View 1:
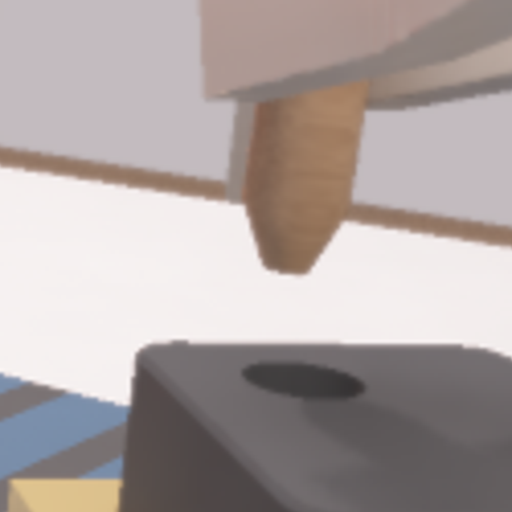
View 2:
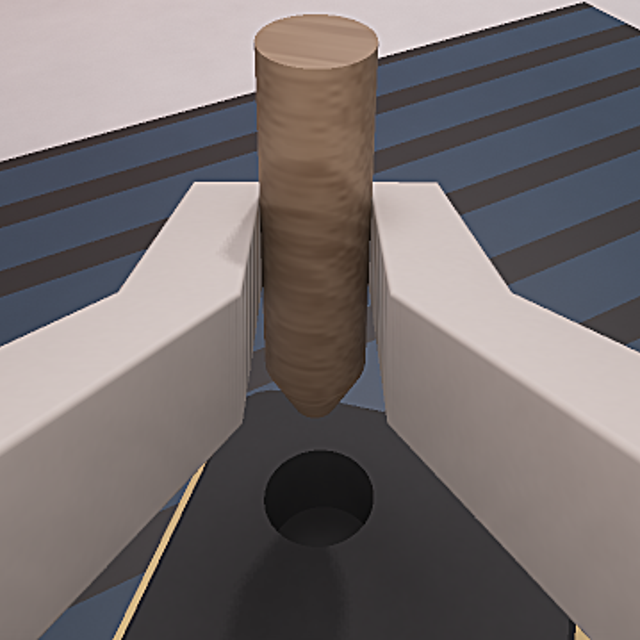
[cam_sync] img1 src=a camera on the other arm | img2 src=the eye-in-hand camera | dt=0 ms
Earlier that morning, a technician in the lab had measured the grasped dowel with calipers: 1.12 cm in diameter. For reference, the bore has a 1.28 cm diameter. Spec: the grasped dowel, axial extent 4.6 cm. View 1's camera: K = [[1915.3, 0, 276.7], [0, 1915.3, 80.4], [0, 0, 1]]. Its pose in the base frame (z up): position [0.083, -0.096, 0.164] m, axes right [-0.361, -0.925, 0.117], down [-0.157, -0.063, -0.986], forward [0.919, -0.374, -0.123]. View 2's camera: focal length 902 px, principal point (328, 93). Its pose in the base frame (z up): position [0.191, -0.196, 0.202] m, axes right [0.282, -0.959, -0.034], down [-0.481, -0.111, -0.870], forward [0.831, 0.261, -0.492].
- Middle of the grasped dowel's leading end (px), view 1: (285, 269)
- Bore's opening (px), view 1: (303, 380)
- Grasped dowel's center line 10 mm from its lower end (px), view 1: (300, 174)
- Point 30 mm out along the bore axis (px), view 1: (339, 87)
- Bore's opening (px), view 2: (318, 496)
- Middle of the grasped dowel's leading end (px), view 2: (315, 400)
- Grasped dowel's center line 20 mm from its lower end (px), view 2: (315, 266)
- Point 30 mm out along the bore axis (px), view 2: (307, 300)
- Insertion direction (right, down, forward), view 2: [0.03, 0.87, 0.49]
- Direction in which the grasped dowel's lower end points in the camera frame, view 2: [-0.01, 0.87, 0.49]
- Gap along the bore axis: 10.2 mm
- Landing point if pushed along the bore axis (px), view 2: (318, 460)
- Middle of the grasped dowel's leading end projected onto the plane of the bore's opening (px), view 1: (273, 366)
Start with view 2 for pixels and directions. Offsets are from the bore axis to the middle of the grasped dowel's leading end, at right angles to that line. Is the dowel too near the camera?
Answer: No
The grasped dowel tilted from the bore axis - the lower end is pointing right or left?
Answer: Left
